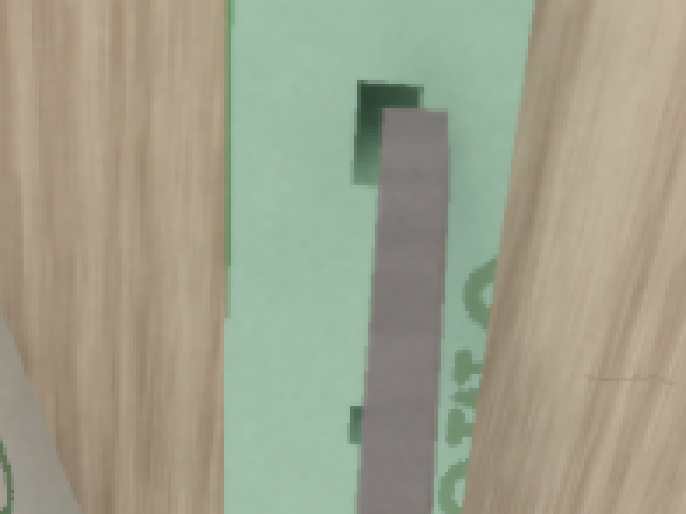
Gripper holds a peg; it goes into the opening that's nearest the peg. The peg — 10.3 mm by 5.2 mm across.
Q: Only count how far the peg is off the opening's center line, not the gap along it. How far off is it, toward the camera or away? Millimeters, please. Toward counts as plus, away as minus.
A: +1.3 mm
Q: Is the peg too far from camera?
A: No
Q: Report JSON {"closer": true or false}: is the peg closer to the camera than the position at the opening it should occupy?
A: {"closer": true}
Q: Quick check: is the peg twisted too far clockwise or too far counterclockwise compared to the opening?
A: counterclockwise
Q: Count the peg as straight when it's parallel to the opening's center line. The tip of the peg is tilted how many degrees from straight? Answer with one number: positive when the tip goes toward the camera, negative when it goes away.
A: +19°
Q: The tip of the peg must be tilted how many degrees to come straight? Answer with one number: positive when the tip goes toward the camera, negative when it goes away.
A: -19°
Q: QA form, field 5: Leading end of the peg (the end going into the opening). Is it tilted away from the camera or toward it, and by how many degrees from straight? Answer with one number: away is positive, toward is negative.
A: -19°
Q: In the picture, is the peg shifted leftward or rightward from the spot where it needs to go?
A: It's shifted rightward.
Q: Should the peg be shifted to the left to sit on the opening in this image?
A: Yes
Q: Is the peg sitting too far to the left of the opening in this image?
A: No
